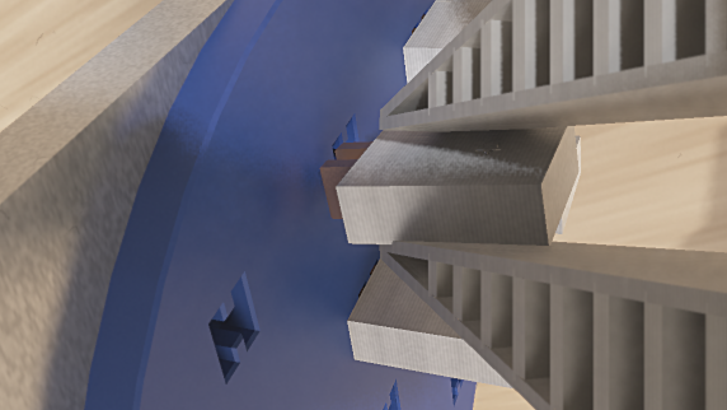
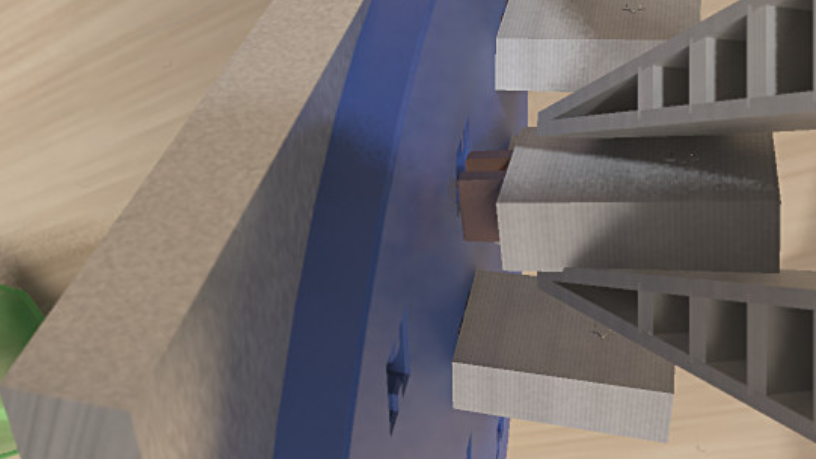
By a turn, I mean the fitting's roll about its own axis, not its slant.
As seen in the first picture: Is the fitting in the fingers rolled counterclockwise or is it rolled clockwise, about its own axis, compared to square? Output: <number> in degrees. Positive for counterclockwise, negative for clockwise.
27
